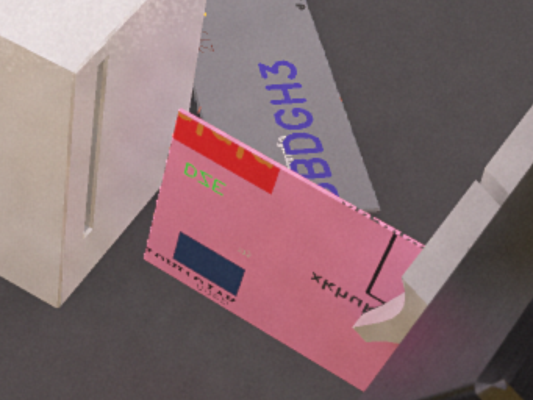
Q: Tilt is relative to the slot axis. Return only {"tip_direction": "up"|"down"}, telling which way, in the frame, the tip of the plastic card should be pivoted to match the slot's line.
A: {"tip_direction": "down"}
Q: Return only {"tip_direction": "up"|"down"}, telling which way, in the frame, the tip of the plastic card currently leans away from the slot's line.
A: {"tip_direction": "up"}
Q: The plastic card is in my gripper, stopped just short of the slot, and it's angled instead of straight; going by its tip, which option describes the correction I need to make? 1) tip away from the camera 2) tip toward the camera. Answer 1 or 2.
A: 1
